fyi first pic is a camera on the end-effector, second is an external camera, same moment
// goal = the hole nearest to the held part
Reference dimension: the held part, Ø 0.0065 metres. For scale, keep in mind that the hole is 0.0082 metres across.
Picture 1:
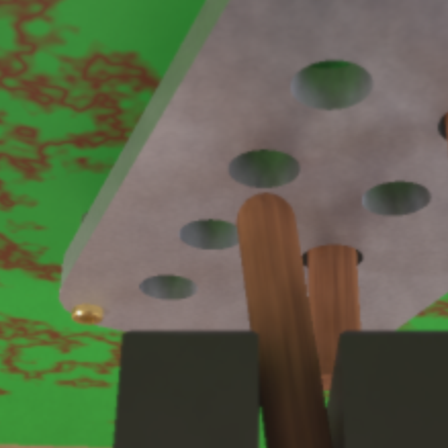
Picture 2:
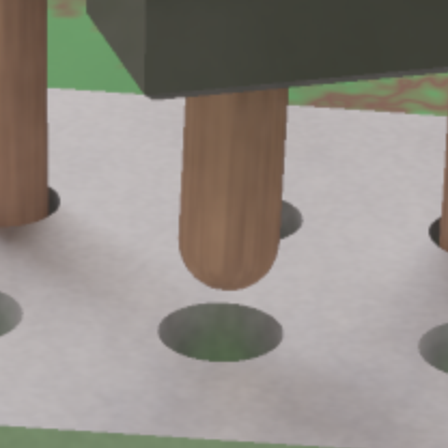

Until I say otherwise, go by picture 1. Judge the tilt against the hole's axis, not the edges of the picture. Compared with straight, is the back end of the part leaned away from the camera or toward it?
Away from the camera
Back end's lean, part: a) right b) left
a
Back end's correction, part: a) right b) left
b
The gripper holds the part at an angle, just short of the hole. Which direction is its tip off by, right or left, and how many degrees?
Left, 8 degrees
